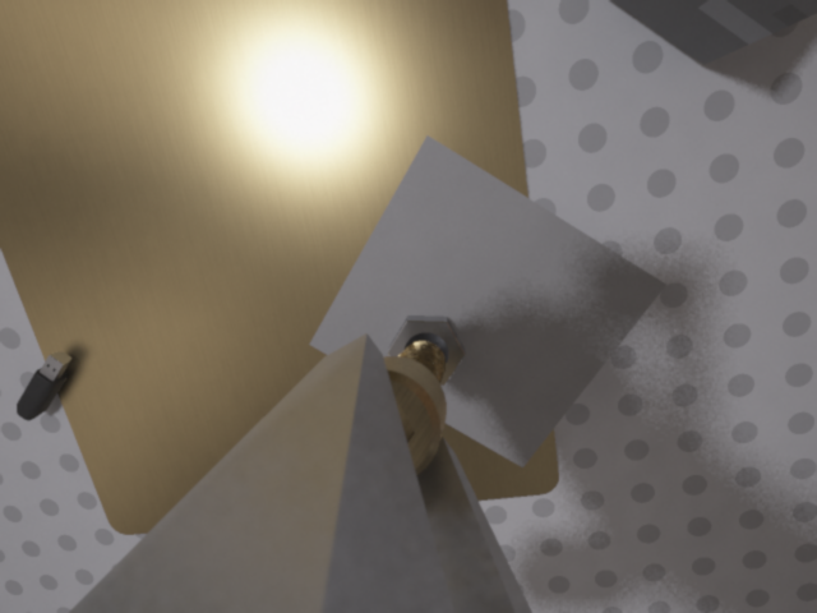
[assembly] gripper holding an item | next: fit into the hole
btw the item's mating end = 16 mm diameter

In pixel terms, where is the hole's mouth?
[426, 354]

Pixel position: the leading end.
[423, 362]

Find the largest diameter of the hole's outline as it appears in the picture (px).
45

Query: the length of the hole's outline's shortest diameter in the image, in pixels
42

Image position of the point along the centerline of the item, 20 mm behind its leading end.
[414, 377]

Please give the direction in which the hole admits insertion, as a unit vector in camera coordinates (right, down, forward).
[0.08, -0.26, 0.96]

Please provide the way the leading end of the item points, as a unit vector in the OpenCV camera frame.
[0.17, -0.09, 0.98]

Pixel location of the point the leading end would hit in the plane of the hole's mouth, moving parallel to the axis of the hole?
[425, 352]

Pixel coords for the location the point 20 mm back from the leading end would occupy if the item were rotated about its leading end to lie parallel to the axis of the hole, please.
[420, 387]

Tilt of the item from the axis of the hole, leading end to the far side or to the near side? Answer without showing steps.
far side

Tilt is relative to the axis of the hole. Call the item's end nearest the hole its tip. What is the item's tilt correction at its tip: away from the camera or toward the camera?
The tip needs 9° toward the camera.

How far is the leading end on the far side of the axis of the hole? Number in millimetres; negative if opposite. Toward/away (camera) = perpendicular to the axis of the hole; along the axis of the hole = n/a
-0.6

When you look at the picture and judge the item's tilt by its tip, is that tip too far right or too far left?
The tip is too far right.
